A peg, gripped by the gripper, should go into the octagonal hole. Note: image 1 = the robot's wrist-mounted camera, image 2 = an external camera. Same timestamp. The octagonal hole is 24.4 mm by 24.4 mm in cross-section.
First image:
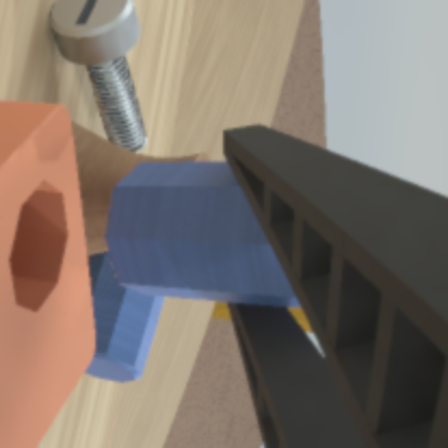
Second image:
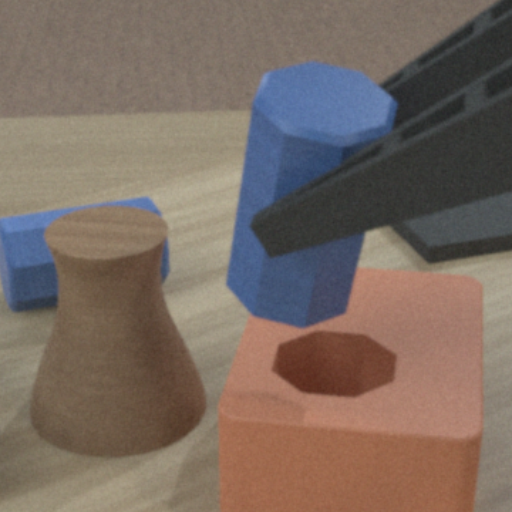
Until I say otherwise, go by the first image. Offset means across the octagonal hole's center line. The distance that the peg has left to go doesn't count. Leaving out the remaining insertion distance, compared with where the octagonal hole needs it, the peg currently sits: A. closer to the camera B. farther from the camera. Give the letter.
B
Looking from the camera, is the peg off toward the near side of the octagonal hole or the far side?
Far side
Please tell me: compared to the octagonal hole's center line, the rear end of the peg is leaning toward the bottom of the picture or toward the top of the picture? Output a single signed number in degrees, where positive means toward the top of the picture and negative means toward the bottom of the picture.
4
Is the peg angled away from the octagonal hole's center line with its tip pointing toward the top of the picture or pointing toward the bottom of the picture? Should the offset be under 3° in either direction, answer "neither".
Down
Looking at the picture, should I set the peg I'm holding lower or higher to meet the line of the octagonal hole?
lower
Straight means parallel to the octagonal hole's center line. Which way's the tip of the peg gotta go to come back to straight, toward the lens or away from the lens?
Toward
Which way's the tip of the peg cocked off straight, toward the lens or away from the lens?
Away
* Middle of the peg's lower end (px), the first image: [137, 228]
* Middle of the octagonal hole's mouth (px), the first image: [40, 247]
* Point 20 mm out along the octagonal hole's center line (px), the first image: [138, 261]
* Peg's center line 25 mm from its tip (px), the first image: [254, 233]
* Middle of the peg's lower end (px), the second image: [289, 287]
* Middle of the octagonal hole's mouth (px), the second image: [334, 362]
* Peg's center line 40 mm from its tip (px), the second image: [323, 114]
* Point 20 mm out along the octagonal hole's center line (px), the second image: [338, 274]
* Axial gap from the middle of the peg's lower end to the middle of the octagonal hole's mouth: 16.7 mm
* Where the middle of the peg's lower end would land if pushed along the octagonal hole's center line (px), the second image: [288, 360]
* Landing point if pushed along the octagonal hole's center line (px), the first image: [59, 218]
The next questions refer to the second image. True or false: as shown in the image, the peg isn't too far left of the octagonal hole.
False
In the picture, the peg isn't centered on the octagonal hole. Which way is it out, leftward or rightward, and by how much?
Leftward, 9.4 mm
